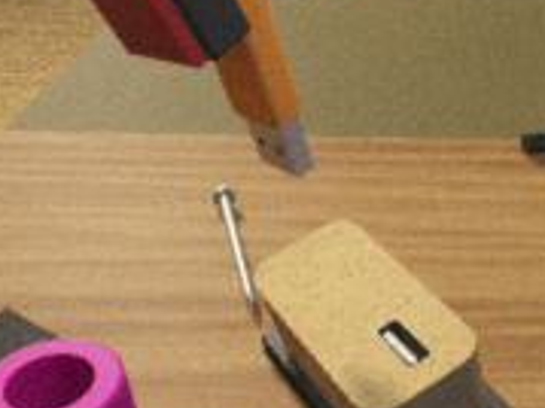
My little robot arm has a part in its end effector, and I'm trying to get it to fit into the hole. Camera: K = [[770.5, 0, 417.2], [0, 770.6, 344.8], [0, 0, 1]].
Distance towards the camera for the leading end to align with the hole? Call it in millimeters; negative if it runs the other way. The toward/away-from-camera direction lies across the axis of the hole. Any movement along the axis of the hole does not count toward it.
33.5
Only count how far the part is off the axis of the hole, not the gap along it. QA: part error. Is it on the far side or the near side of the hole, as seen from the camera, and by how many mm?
Far side, 33.5 mm
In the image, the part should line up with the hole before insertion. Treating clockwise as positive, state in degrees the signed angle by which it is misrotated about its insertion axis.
-13°
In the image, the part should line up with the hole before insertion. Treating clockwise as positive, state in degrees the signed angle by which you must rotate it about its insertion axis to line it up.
+13°
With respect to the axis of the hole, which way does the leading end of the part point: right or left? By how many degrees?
0 degrees
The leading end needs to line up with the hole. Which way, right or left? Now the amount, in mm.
Right, 10.0 mm
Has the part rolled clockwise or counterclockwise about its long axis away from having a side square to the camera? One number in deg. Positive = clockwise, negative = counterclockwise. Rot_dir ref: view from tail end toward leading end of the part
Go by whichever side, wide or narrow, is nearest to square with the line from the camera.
-29
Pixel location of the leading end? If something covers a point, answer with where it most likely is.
(287, 163)
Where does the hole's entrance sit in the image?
(402, 342)
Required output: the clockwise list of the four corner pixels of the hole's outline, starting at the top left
(374, 331), (396, 317), (432, 353), (410, 368)
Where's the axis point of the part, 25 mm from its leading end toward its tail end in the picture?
(244, 47)
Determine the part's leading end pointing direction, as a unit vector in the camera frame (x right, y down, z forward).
[0.18, 0.64, 0.75]
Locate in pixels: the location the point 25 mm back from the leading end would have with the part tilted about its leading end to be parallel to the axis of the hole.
(244, 47)
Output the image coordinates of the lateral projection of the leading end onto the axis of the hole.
(376, 252)
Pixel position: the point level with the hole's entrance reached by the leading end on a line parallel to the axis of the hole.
(320, 251)
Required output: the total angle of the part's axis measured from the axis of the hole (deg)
0 degrees
